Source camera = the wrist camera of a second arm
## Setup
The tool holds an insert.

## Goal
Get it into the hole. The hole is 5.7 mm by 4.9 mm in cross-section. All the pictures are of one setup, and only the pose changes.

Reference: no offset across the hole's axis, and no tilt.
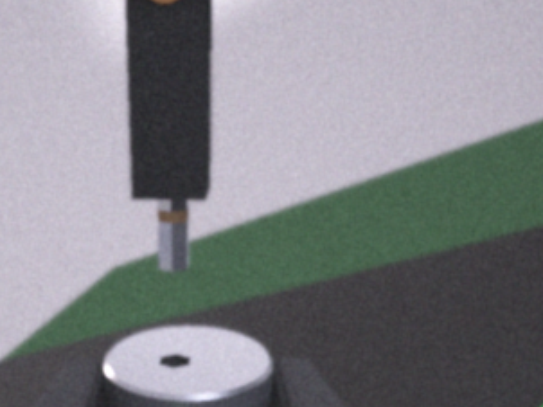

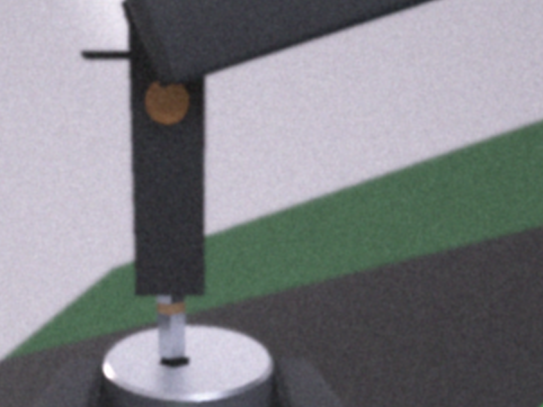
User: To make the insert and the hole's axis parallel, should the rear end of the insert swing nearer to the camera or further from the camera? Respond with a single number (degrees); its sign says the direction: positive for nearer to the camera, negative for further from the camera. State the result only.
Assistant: 3
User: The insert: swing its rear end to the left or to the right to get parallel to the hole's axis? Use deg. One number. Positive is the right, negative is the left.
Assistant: 0
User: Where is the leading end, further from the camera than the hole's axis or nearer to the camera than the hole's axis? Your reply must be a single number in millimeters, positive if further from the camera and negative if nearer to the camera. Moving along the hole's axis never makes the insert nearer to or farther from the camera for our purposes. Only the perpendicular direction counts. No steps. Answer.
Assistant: 1
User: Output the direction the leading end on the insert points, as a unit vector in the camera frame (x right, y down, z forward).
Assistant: [0.01, 0.96, 0.28]

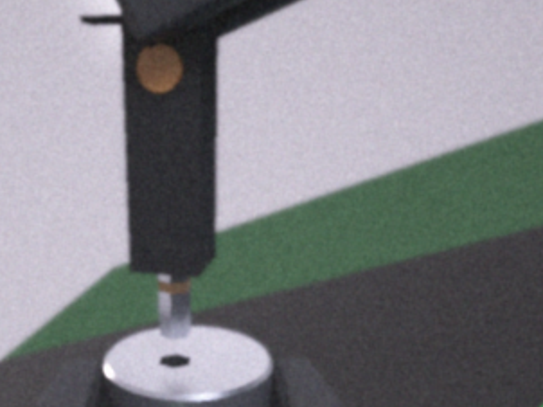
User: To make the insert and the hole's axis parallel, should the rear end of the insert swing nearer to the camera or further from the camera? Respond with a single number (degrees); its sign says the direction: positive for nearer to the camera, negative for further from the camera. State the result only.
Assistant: 0
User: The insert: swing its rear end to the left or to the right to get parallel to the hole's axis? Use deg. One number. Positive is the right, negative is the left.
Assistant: 0
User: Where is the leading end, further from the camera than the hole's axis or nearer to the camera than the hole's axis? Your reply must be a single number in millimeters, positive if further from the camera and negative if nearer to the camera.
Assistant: -1
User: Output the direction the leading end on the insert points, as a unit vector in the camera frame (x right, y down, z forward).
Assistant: [0.01, 0.95, 0.32]

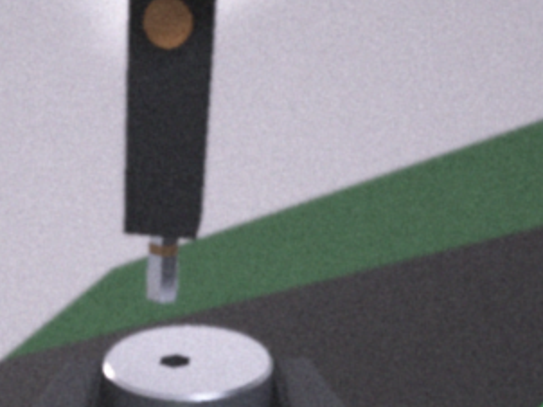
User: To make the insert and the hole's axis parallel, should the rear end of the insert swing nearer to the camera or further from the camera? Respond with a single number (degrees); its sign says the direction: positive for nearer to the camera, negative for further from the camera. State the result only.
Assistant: -3
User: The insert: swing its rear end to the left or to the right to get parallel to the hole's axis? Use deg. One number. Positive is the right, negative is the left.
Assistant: -3
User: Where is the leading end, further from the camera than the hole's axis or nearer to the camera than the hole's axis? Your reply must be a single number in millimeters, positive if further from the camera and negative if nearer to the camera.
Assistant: 0
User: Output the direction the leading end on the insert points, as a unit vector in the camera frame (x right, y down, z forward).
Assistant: [-0.05, 0.92, 0.38]

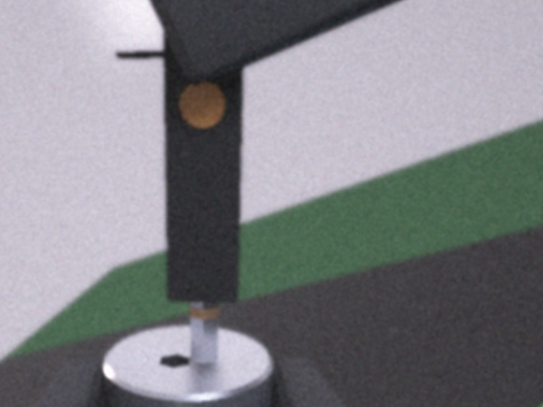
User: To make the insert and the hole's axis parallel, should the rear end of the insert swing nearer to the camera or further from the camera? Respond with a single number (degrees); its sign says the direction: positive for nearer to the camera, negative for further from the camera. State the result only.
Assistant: 0
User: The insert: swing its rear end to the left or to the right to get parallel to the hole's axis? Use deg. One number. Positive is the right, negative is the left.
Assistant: 0
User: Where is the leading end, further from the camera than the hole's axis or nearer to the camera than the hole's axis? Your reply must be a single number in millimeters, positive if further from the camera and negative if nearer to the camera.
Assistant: 0
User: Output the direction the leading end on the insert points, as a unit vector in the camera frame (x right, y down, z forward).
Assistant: [0.01, 0.95, 0.32]

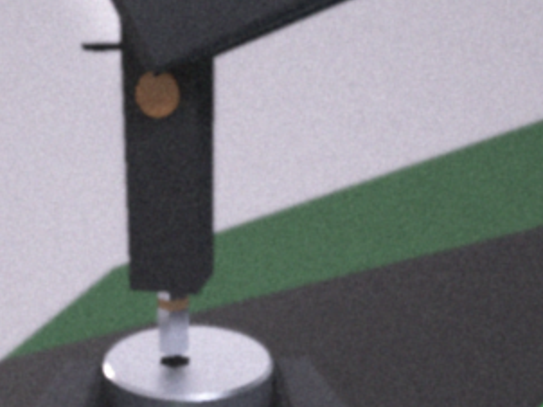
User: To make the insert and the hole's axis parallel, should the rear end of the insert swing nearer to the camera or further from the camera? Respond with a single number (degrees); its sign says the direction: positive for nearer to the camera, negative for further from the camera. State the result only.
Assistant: 1
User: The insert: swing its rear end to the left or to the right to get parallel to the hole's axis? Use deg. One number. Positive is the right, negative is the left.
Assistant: 0
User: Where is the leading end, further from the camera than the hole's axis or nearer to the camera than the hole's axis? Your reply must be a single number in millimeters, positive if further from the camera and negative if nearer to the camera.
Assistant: 0
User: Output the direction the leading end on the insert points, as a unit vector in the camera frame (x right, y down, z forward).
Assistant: [0.01, 0.95, 0.31]

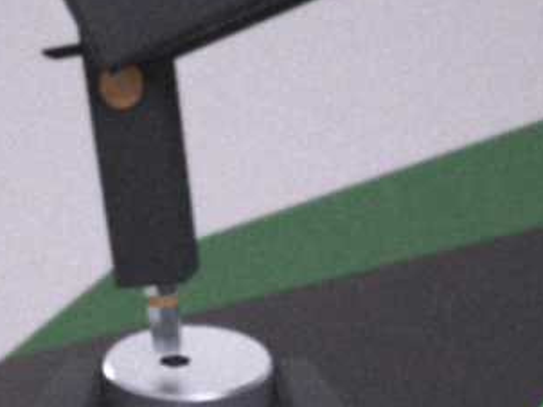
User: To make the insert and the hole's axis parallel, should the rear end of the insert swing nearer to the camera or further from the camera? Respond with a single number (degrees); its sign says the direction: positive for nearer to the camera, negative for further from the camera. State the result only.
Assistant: 7
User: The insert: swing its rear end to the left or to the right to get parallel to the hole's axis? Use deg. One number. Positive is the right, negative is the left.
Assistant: 7
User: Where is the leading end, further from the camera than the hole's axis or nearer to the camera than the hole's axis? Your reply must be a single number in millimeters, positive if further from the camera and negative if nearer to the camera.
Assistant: -3
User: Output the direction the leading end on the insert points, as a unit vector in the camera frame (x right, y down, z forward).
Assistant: [0.12, 0.97, 0.21]

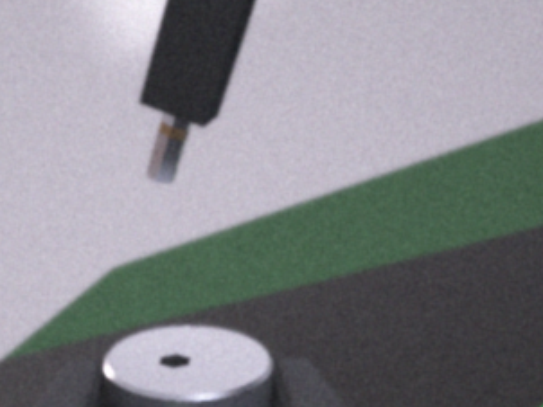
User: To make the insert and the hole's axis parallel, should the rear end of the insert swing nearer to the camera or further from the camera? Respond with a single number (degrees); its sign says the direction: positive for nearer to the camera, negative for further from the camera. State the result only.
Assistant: -10
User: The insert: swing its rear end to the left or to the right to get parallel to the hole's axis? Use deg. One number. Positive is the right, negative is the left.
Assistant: -17
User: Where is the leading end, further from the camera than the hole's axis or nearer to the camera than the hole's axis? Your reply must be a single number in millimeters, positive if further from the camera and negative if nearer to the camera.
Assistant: 11
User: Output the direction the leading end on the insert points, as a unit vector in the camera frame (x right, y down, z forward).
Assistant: [-0.29, 0.84, 0.46]
